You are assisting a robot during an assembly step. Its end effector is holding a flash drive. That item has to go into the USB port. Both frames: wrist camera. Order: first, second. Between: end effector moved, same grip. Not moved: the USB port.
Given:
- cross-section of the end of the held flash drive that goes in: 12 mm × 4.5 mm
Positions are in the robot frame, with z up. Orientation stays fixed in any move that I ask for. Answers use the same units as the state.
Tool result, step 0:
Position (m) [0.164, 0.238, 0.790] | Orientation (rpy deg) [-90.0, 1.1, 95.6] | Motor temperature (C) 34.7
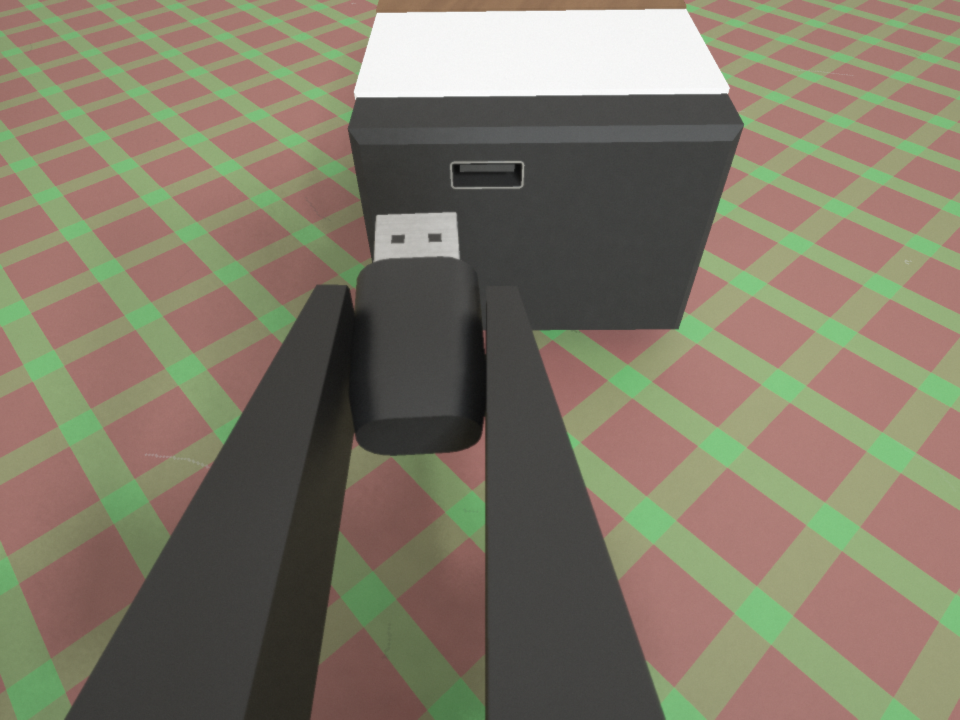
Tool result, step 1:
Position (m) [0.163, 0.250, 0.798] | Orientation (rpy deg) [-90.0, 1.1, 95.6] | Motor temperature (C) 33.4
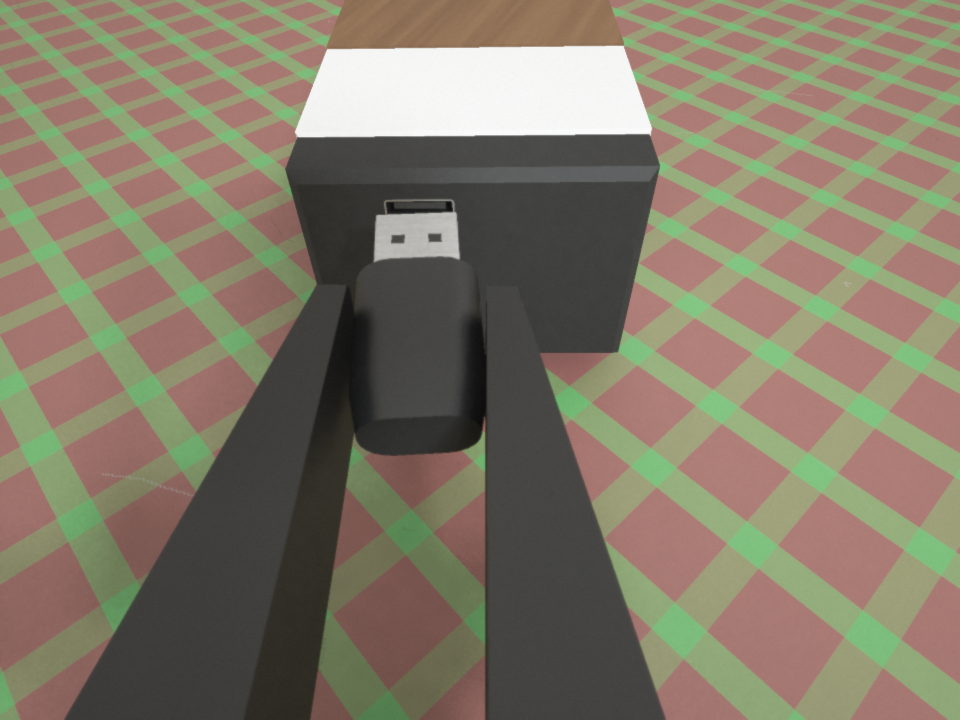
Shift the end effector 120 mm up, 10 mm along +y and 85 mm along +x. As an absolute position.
[0.248, 0.260, 0.918]
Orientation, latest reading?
[-90.0, 1.1, 95.6]
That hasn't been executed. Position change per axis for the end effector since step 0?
[-0.001, 0.012, 0.008]
